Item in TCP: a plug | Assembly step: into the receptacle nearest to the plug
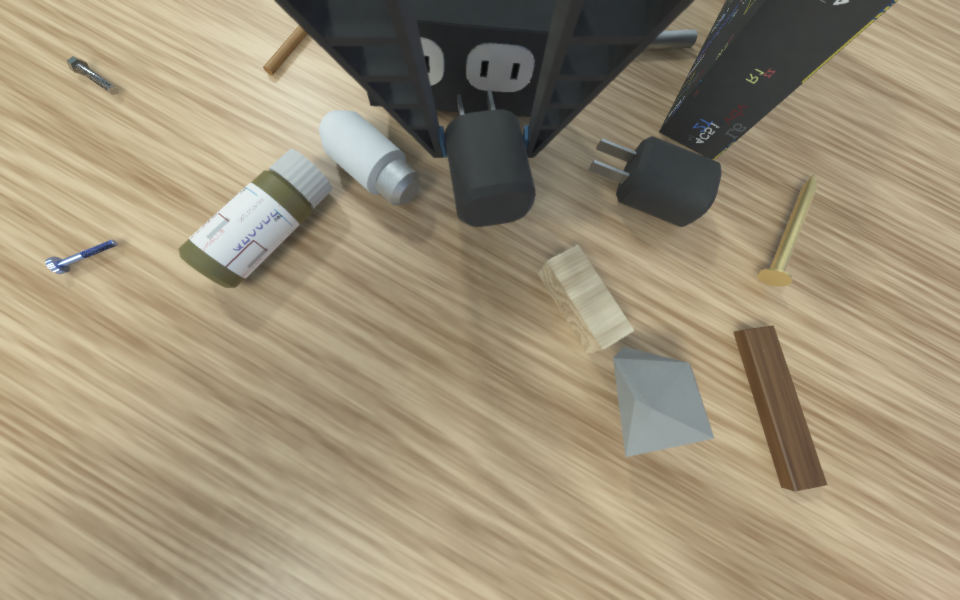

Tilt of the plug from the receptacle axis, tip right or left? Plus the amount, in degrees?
Left, 10 degrees
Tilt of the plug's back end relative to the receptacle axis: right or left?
Right
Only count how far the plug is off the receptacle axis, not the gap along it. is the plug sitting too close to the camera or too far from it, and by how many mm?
too far from the camera, 6 mm
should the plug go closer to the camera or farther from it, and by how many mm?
closer to the camera, 6 mm
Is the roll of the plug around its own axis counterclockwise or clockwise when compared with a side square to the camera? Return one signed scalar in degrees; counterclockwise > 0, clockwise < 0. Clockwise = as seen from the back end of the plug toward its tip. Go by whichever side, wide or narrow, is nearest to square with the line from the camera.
-8
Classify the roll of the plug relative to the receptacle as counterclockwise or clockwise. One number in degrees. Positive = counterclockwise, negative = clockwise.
+5
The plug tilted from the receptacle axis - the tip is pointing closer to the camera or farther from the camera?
Farther
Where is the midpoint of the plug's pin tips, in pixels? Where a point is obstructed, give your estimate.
[474, 97]
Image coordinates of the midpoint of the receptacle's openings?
[499, 70]
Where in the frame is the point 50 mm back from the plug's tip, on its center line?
[494, 200]
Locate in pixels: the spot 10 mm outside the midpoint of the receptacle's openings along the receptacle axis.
[500, 90]
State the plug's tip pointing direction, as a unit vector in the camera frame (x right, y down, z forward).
[-0.16, -0.94, 0.30]
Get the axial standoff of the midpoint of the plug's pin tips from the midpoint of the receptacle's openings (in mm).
8 mm
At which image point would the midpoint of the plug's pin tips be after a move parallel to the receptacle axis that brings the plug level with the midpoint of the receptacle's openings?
[474, 82]
